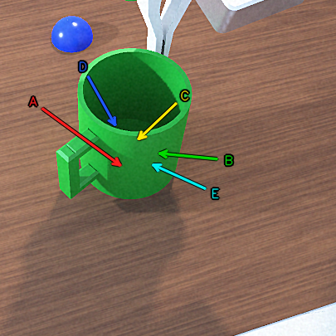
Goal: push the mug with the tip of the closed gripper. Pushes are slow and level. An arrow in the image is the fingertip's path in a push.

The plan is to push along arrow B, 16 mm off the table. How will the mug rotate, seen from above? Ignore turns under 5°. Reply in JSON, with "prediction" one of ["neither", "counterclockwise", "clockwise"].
{"prediction": "neither"}
